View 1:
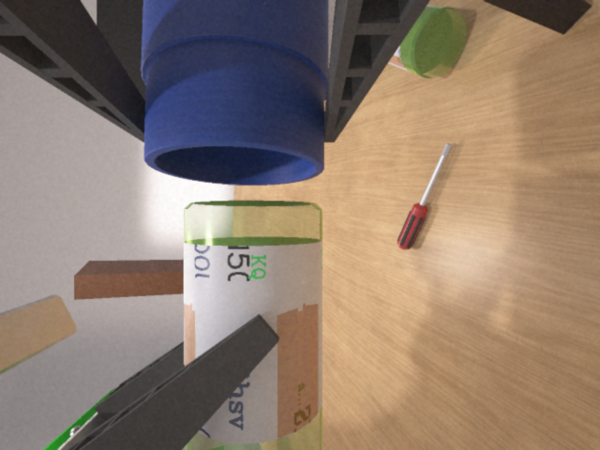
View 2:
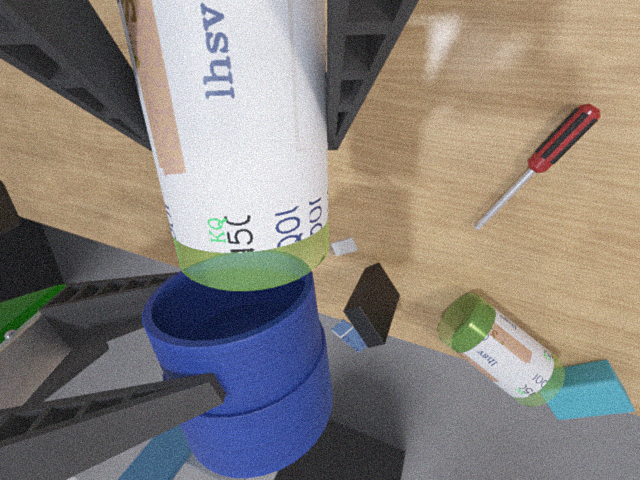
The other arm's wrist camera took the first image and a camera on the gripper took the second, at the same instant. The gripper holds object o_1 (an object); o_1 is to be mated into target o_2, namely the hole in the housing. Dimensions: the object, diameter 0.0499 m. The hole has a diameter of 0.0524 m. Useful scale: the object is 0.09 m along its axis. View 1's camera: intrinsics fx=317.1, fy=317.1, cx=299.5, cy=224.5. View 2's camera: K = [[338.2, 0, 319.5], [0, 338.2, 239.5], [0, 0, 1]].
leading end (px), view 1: (255, 203)
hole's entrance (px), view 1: (238, 170)
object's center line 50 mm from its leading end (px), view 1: (255, 338)
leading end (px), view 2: (256, 253)
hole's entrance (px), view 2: (231, 287)
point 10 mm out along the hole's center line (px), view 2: (224, 262)
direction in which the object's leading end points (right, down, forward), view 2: [0.03, 0.90, 0.43]
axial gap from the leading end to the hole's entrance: 10.2 mm
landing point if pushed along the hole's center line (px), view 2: (262, 278)
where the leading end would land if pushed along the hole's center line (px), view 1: (255, 176)

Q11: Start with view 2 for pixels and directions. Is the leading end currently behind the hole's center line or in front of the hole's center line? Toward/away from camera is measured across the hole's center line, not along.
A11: behind

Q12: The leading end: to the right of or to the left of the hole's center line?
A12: right

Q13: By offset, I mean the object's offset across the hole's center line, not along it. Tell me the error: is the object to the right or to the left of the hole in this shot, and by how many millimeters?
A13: To the right, 11.2 millimeters

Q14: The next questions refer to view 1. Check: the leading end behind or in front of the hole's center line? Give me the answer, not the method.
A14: behind

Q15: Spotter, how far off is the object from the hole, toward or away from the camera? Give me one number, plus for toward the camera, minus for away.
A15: -9.6 mm
